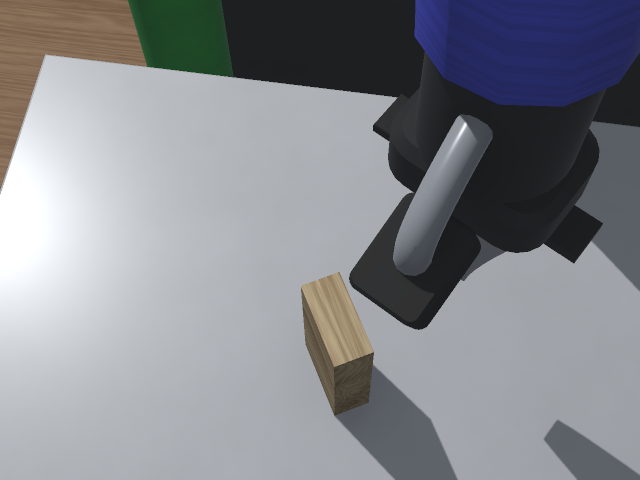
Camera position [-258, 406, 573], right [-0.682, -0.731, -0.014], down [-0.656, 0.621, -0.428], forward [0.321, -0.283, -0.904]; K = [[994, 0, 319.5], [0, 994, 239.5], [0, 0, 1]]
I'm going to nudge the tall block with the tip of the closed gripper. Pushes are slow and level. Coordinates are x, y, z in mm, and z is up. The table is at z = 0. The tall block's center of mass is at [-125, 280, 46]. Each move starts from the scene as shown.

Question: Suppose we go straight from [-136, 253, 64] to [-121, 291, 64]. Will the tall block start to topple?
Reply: Yes

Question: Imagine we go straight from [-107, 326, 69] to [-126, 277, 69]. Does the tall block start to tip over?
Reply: Yes.

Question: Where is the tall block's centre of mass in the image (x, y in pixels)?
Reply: [336, 347]
